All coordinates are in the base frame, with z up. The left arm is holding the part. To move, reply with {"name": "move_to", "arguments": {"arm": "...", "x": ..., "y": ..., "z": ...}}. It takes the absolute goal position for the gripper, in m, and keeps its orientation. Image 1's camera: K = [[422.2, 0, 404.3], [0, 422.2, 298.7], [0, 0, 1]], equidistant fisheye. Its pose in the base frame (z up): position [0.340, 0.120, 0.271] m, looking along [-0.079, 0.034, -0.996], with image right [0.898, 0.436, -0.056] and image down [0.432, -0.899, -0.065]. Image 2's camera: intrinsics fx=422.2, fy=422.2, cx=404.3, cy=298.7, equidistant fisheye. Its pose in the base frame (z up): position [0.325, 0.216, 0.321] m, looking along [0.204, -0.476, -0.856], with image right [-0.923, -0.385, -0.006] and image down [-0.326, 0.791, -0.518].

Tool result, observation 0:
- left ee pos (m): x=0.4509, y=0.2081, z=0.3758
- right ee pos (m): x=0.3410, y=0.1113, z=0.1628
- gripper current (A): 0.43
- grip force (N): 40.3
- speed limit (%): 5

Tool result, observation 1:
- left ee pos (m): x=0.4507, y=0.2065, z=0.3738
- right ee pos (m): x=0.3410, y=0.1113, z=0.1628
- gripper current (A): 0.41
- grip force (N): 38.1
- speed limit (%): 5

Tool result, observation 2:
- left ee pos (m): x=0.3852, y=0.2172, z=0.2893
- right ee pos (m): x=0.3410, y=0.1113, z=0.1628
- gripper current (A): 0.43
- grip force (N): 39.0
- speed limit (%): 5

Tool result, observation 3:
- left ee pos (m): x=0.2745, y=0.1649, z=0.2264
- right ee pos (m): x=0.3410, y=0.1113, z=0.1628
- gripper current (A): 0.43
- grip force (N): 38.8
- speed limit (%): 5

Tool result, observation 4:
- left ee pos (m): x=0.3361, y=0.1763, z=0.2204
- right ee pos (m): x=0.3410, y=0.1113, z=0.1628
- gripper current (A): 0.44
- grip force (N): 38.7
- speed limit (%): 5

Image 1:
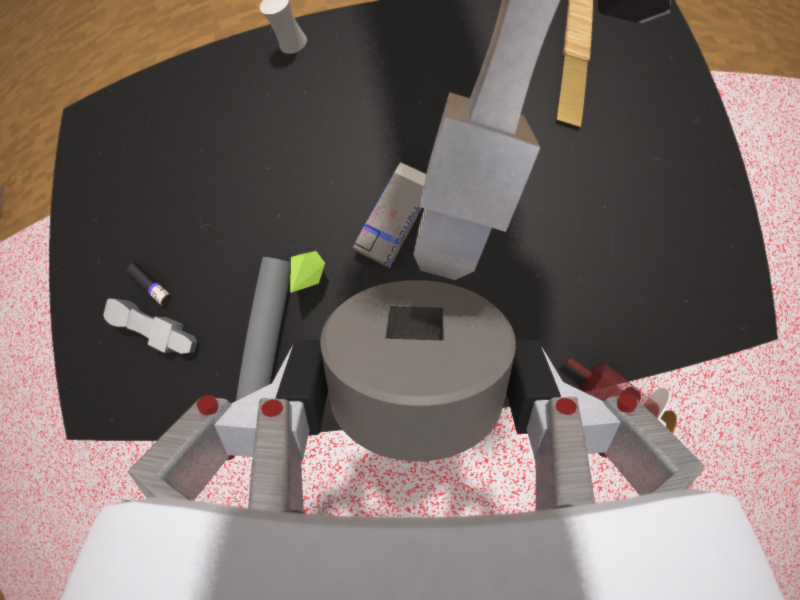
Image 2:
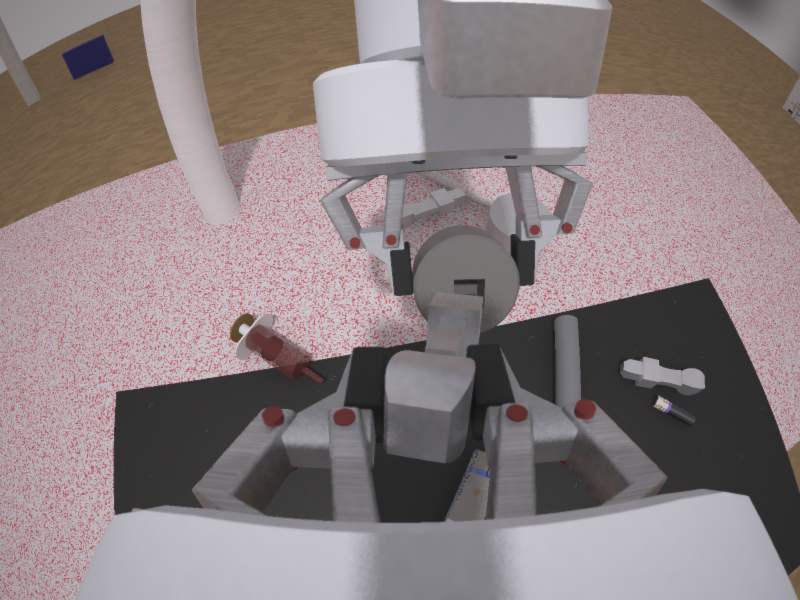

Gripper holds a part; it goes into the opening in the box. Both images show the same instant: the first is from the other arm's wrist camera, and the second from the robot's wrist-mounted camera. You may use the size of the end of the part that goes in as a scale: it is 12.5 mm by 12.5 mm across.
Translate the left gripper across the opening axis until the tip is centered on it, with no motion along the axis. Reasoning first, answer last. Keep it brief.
Now at x=0.3361, y=0.1763, z=0.2204
Move by x=-0.0044, y=-0.0021, z=0.0001
x: 0.3361 - 0.0044 = 0.3317
y: 0.1763 - 0.0021 = 0.1742
z: 0.2204 + 0.0001 = 0.2205
Answer: {"name": "move_to", "arguments": {"arm": "left", "x": 0.3317, "y": 0.1742, "z": 0.2205}}

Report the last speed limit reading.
5%
